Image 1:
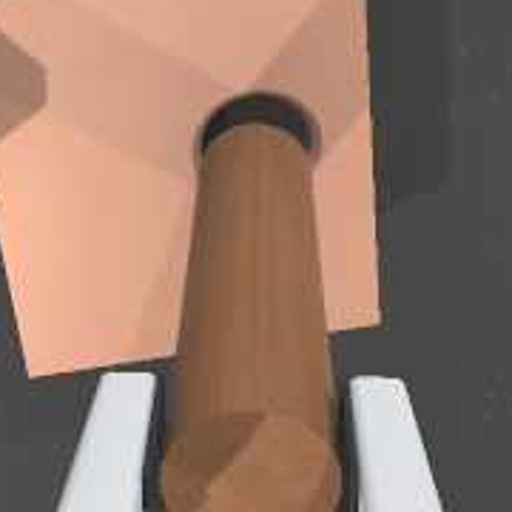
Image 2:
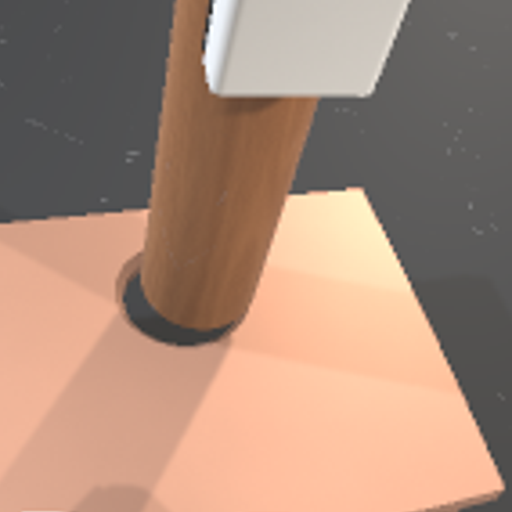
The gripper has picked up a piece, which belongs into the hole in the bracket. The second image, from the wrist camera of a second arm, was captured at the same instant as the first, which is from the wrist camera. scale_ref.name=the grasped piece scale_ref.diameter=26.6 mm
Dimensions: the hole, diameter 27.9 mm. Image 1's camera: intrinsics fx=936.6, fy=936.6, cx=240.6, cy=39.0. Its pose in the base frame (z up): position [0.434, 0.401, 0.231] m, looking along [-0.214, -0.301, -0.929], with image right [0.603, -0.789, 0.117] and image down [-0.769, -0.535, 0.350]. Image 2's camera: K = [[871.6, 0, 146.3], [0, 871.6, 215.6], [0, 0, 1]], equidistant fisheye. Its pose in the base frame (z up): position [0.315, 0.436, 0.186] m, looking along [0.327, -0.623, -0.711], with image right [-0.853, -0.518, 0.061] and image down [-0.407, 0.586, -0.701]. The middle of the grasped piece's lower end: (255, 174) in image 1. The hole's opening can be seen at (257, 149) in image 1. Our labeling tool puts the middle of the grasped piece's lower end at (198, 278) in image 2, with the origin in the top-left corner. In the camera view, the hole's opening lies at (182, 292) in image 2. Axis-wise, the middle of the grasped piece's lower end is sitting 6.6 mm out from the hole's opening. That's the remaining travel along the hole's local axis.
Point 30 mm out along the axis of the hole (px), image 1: (276, 214)
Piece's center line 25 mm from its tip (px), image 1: (254, 231)
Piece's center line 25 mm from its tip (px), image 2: (213, 213)
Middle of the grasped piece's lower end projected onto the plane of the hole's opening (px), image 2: (195, 296)
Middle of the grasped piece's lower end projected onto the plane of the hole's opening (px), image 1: (251, 161)
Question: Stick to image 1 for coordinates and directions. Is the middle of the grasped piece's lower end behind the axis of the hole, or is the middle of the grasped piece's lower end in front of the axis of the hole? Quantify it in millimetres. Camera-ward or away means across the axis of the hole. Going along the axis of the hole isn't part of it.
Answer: 2.5 mm behind
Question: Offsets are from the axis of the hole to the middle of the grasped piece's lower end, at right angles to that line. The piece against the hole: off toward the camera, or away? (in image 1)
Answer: away
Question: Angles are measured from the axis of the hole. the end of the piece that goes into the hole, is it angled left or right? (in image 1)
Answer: right
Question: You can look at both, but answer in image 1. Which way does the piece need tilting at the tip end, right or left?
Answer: Left
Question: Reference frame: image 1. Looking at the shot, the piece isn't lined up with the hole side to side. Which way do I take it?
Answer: Right
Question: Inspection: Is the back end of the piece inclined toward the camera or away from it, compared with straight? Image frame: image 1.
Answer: The back end is inclined 2° toward the camera.
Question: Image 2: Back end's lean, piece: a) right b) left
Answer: a
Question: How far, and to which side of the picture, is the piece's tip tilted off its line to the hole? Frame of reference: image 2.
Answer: 2° to the left
